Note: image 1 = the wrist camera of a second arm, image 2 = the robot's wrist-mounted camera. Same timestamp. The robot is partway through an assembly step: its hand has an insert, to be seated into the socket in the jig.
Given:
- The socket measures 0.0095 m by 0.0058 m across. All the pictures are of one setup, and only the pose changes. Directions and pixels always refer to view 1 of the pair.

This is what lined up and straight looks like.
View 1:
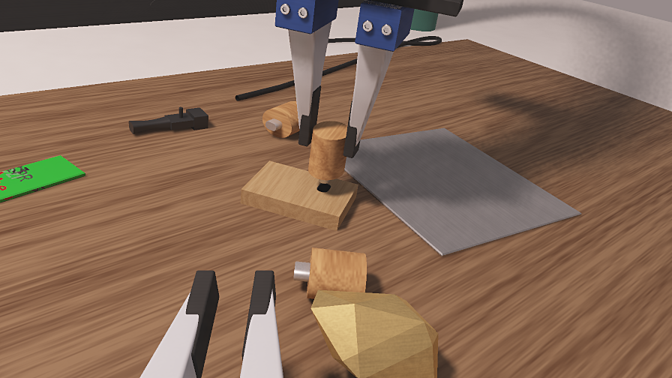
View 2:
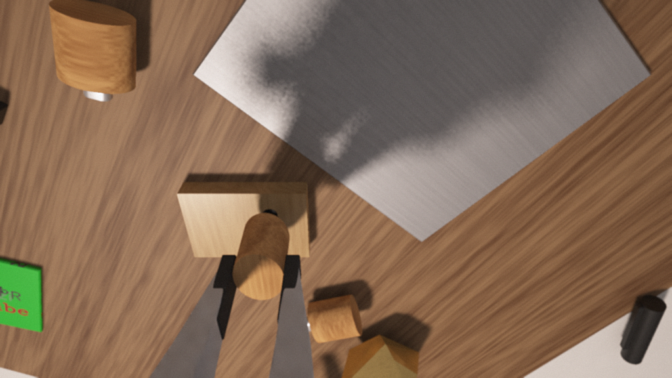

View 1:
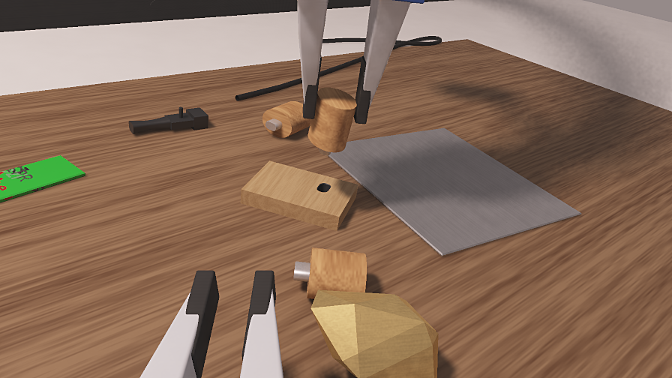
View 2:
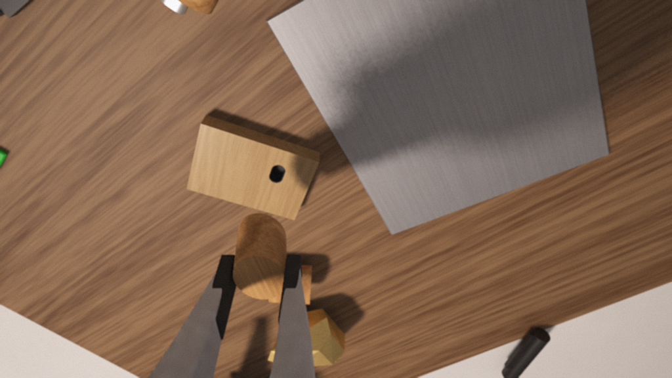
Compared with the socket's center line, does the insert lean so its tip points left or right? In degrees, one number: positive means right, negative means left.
-6
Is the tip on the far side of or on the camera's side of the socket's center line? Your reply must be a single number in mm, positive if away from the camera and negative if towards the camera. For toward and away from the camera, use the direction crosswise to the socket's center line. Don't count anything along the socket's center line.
-8.6
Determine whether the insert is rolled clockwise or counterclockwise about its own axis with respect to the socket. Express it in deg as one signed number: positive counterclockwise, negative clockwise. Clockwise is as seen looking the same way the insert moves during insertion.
33
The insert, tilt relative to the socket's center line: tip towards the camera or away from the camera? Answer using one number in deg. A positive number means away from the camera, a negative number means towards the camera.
1
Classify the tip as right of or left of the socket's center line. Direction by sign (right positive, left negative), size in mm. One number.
-2.5
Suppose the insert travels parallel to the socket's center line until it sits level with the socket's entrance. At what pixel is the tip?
(318, 195)
